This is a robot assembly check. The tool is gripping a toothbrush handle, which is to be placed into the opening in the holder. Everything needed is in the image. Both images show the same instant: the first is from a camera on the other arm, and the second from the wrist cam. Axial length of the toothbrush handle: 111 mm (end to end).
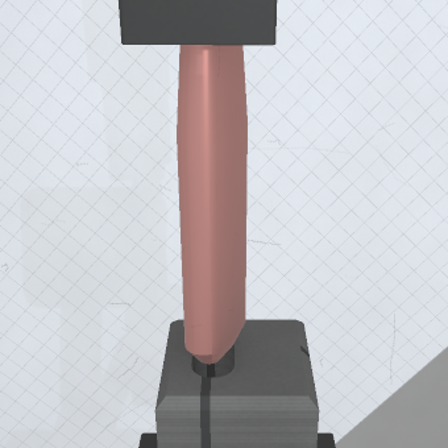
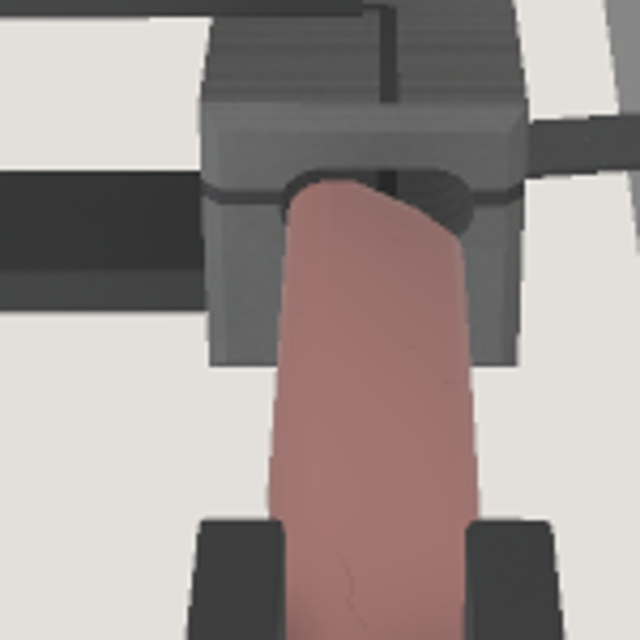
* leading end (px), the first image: (216, 350)
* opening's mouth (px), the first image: (213, 350)
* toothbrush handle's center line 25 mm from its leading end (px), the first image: (214, 228)
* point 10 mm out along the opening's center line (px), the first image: (212, 304)
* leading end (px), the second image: (376, 213)
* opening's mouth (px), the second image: (377, 207)
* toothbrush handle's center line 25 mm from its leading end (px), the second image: (375, 378)
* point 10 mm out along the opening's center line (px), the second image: (377, 268)
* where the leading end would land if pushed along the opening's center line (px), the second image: (376, 212)
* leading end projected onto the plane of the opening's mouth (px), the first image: (216, 350)
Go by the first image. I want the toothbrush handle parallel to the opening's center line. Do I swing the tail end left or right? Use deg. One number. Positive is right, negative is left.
0
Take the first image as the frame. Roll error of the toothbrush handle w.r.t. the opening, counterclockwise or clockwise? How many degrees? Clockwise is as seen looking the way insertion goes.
26° clockwise
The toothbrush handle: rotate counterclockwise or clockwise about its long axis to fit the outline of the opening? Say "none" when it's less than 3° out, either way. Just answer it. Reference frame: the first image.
counterclockwise
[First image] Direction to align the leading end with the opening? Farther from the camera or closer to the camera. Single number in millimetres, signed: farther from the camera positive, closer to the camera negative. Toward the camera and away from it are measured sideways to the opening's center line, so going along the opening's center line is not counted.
0
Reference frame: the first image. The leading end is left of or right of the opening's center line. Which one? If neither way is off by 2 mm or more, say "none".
none
